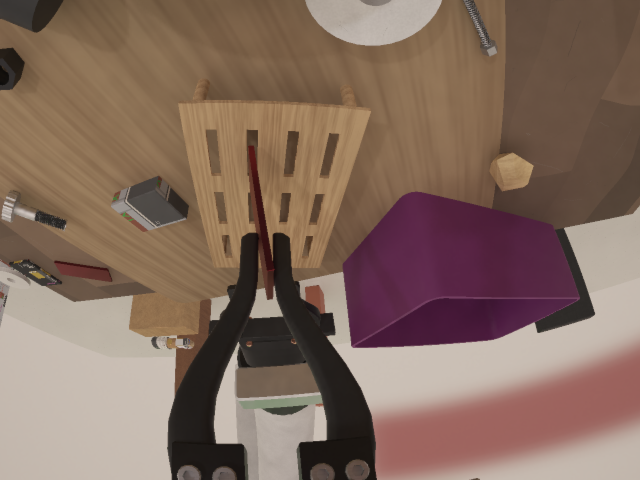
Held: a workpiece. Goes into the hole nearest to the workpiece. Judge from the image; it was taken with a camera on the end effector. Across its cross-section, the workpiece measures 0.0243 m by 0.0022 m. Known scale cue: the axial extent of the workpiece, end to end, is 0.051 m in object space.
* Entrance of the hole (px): [252, 154]
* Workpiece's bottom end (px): [251, 166]
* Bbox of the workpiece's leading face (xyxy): [247, 144, 254, 186]
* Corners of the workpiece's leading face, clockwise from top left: [247, 145], [253, 144], [254, 185], [249, 186]
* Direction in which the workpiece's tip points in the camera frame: [-0.22, -0.86, 0.47]
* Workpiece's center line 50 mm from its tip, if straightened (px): [246, 283]
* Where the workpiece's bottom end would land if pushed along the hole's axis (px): [251, 160]

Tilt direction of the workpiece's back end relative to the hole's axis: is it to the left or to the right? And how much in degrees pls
Right, 9 degrees

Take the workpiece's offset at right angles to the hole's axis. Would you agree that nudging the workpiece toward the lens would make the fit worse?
No

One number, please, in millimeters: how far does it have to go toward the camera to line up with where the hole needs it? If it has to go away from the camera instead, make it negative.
+3.4 mm

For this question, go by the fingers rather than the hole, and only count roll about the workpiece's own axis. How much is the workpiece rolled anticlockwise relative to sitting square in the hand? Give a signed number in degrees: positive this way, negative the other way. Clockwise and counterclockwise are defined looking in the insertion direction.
0

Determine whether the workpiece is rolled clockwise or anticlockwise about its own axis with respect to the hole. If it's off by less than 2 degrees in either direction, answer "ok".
ok
